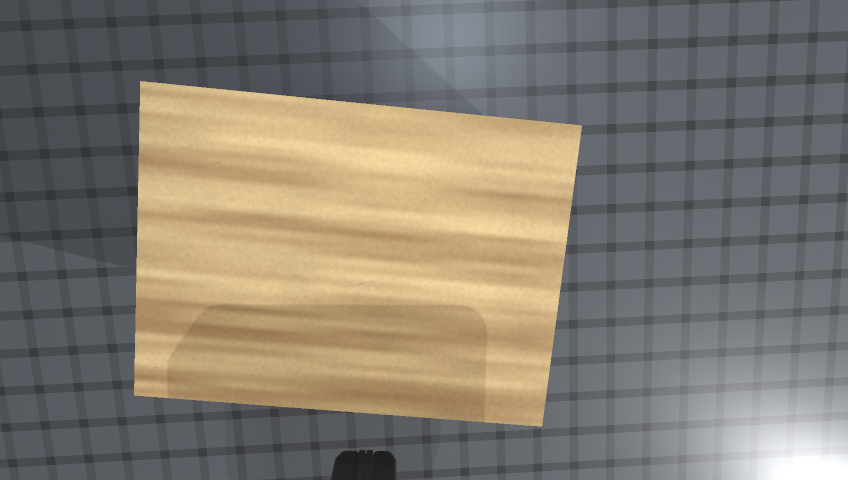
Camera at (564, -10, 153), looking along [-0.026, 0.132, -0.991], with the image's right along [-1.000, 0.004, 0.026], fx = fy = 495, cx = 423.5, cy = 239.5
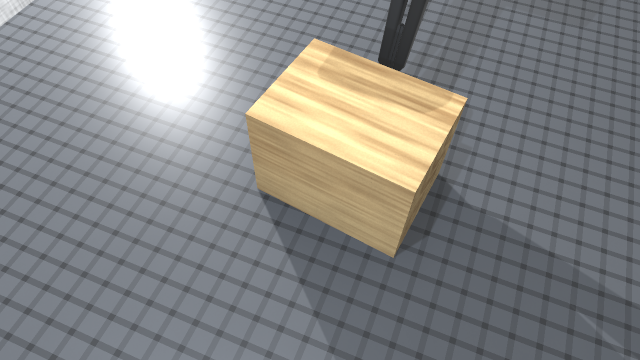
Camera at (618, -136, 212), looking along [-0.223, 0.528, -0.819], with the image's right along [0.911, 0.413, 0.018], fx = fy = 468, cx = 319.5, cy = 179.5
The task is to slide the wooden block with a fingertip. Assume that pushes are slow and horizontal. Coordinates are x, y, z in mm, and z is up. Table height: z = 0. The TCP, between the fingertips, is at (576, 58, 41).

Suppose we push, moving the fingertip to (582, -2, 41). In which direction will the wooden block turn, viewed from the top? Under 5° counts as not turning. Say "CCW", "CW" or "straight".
CW
